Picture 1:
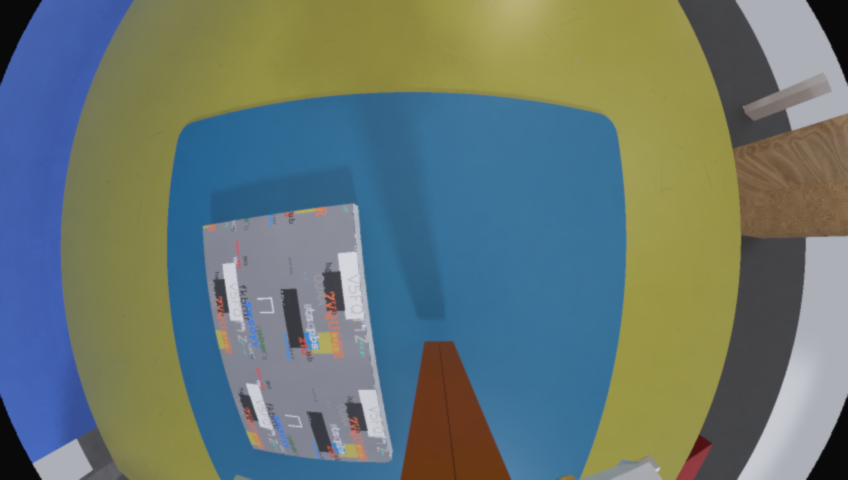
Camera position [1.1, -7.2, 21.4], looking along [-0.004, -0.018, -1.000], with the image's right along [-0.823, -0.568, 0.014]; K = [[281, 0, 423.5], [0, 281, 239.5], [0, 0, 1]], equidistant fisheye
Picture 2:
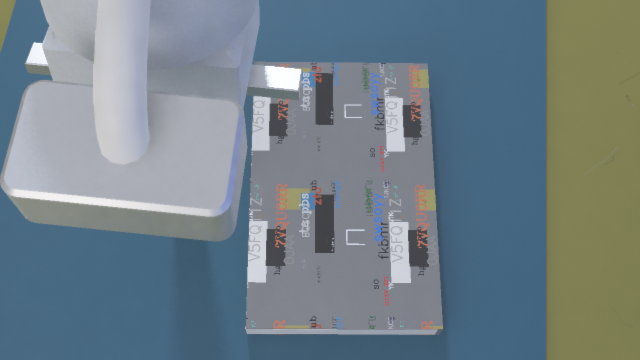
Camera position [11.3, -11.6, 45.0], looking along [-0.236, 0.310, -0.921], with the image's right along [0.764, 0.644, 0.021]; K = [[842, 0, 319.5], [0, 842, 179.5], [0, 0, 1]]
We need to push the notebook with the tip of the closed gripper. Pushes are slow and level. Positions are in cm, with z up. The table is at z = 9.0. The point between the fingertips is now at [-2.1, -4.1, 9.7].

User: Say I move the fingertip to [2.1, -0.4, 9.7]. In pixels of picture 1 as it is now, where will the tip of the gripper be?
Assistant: [318, 354]

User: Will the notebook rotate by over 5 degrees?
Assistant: No
